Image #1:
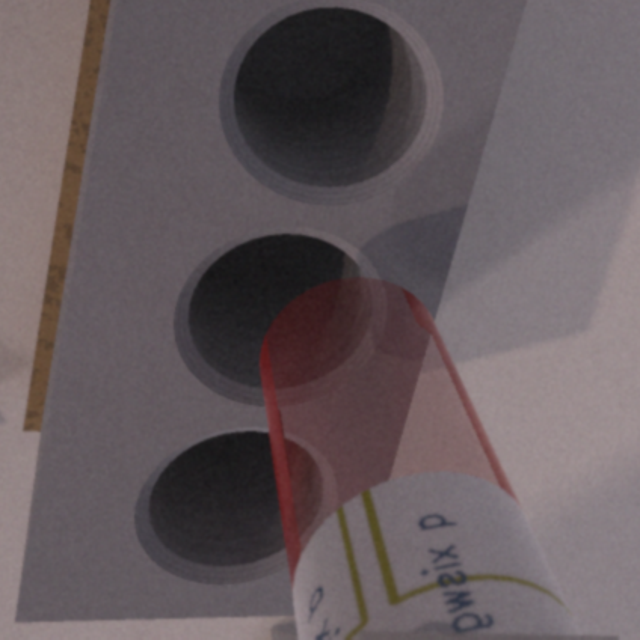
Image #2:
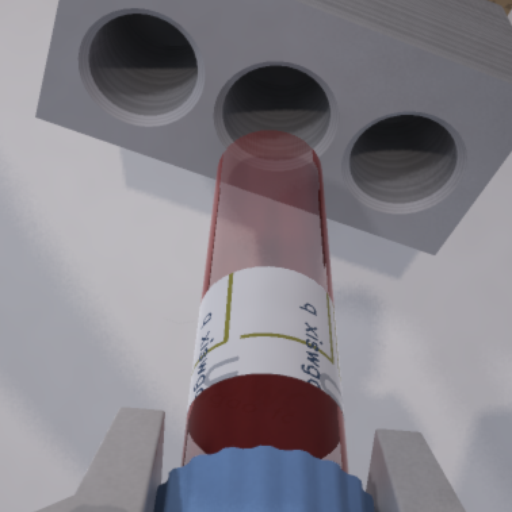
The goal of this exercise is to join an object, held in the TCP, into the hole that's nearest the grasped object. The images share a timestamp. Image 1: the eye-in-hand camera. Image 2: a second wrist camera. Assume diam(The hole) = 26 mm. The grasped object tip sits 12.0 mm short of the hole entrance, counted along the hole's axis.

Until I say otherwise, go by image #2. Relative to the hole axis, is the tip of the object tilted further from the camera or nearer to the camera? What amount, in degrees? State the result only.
1° further
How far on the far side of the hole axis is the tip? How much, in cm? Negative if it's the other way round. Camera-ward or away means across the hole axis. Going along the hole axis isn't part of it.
+0.8
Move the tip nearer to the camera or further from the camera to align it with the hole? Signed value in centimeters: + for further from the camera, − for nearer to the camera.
-0.8
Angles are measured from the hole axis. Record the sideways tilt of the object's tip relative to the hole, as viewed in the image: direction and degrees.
Left, 2°
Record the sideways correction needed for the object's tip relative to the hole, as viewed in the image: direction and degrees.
Right, 2°
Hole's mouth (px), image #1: (284, 319)
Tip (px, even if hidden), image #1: (351, 353)
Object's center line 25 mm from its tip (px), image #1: (381, 452)
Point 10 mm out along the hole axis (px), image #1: (292, 354)
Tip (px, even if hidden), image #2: (269, 173)
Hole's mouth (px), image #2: (275, 119)
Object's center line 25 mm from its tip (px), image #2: (268, 240)
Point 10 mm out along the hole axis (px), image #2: (273, 141)
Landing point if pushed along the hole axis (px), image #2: (272, 146)
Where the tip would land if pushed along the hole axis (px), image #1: (338, 313)
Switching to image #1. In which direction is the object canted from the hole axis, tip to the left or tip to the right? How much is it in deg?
1° right
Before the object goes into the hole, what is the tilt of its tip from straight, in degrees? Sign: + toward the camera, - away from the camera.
-3°
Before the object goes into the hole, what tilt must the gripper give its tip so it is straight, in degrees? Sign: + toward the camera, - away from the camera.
+3°
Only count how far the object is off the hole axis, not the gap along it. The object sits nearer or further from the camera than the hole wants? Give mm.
Further, 1 mm.
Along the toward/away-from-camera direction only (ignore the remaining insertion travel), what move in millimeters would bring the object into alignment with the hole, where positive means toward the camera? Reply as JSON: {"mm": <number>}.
{"mm": 1}
